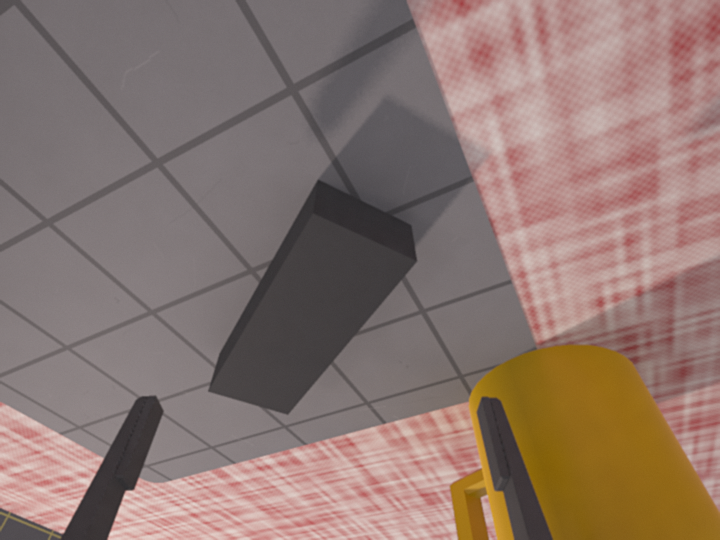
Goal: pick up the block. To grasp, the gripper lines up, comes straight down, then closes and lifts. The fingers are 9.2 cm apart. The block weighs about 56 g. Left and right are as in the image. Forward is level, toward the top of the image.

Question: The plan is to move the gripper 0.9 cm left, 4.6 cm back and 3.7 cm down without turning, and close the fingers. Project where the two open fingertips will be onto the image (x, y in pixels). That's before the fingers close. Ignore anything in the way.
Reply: [201, 387] and [419, 388]

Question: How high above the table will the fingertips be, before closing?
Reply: 1.1 cm

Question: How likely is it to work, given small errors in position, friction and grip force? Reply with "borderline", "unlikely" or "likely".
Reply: unlikely

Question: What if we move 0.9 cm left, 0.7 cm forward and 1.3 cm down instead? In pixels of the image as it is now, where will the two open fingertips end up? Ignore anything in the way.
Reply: [140, 349] and [445, 351]

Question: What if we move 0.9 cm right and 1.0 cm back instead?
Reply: [201, 420] and [502, 422]
